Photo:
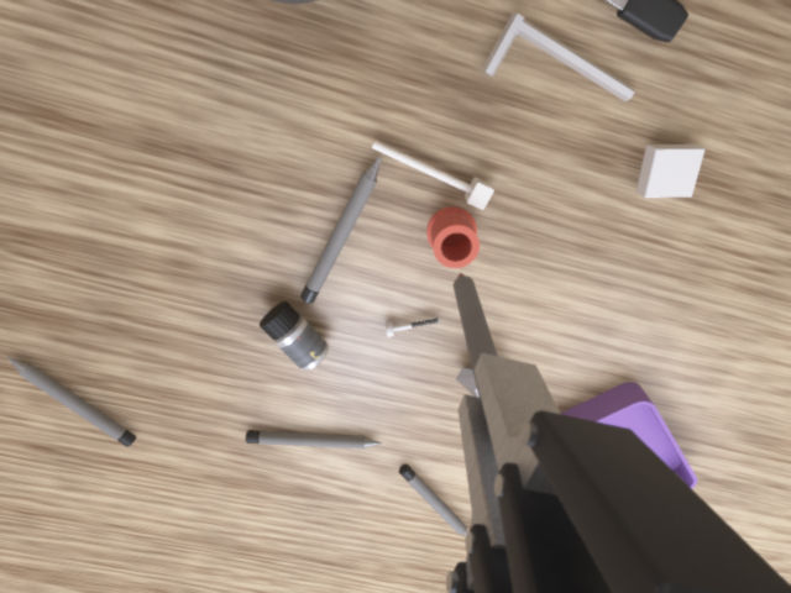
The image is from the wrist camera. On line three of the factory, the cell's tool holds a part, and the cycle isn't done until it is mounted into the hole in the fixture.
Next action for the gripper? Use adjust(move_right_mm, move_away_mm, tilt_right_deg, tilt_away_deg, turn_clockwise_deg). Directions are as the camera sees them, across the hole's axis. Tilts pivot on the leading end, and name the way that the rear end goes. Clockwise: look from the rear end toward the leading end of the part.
adjust(1.6, 2.8, 0, 0, 0)
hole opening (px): (456, 247)
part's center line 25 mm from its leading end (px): (467, 299)
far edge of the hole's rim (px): (460, 260)
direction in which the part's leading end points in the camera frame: [0.00, -0.47, 0.88]
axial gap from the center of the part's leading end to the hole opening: 37 mm
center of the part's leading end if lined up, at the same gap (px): (465, 277)
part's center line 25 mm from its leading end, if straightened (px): (467, 299)
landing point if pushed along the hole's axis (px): (452, 243)
